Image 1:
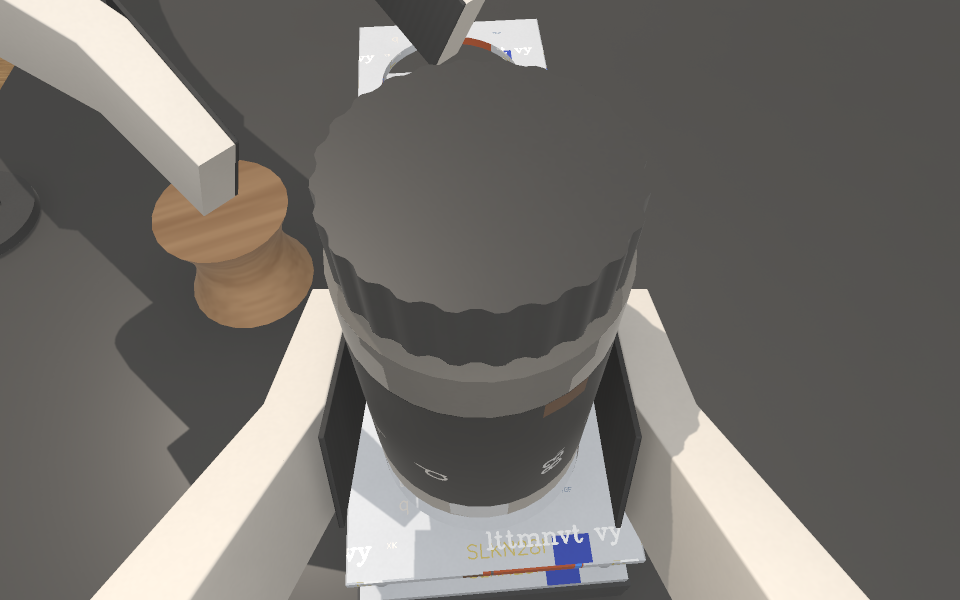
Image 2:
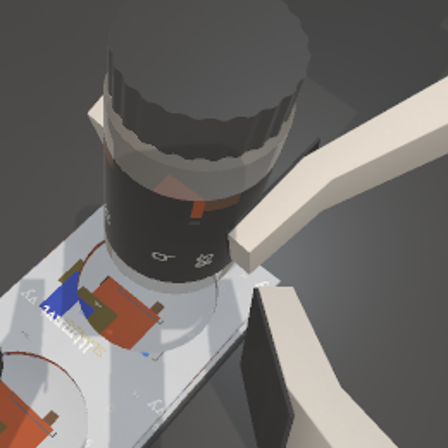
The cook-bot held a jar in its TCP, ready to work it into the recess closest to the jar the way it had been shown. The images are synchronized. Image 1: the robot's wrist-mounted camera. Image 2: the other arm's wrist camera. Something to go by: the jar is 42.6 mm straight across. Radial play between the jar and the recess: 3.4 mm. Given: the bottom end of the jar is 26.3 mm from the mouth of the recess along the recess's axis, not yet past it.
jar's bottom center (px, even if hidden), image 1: (480, 419)
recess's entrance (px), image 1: (481, 430)
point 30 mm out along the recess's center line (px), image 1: (481, 377)
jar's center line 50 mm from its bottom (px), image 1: (480, 290)
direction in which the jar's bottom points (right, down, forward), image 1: [0.00, 0.54, 0.84]
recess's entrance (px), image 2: (147, 286)
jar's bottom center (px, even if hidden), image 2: (171, 236)
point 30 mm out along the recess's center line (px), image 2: (153, 244)
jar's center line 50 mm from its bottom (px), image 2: (192, 129)
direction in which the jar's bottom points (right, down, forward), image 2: [-0.02, 0.42, 0.91]
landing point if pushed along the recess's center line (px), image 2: (164, 273)
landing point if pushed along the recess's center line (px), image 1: (480, 460)
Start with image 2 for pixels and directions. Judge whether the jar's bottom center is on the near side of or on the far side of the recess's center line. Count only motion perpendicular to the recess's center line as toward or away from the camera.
far side
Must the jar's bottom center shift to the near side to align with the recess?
yes
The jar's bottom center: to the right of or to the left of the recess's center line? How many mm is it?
right, 5.0 mm
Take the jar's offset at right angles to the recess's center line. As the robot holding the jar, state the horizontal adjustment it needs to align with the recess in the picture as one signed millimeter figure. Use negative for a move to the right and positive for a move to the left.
+5.0 mm
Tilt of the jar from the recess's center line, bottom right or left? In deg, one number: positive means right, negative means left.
0
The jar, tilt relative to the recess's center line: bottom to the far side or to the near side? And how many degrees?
0°
